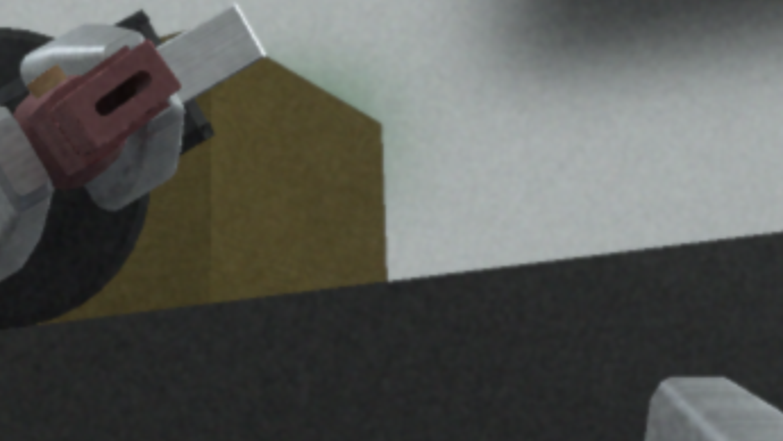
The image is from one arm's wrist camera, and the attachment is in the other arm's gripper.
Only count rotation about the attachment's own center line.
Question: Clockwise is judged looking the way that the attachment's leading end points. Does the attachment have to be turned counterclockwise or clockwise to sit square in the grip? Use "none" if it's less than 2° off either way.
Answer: Counterclockwise
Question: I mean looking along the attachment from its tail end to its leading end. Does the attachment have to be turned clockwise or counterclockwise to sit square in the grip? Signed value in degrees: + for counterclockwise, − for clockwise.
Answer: 5
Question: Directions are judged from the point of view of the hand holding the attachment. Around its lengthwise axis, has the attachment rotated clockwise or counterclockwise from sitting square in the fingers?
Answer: Clockwise
